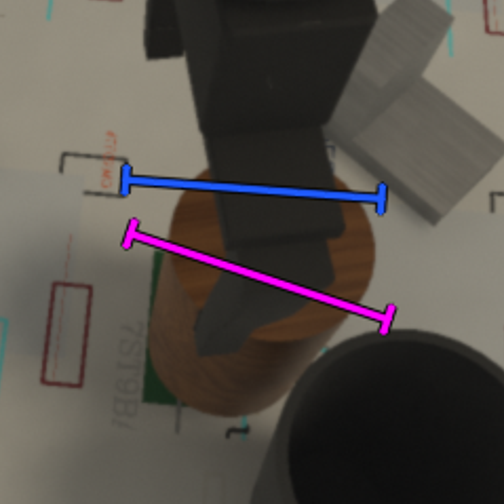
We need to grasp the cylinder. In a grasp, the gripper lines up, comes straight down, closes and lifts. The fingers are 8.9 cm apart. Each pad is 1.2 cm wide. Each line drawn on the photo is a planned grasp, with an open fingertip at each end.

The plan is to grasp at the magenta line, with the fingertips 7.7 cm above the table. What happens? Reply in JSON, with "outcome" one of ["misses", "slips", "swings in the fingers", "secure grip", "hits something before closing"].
{"outcome": "secure grip"}
